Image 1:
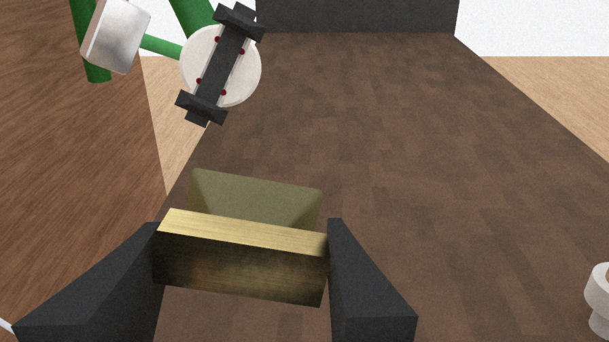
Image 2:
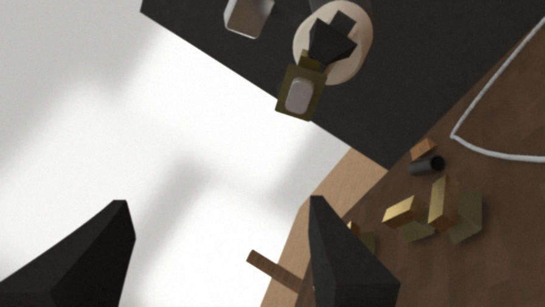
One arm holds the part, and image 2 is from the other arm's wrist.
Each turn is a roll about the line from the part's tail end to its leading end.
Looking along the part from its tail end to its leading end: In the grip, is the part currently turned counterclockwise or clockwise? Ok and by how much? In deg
12 degrees clockwise

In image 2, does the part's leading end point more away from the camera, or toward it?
Toward

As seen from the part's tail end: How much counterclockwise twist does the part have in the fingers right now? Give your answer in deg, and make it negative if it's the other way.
-12

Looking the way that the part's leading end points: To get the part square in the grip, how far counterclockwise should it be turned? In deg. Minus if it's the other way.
+12
